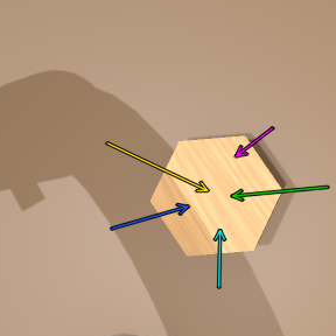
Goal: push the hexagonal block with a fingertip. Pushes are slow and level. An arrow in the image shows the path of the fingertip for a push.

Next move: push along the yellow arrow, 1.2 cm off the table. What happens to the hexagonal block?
It slides along with almost no turn.

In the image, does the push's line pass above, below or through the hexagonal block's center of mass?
Through it

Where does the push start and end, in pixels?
From (107, 143) to (207, 190)
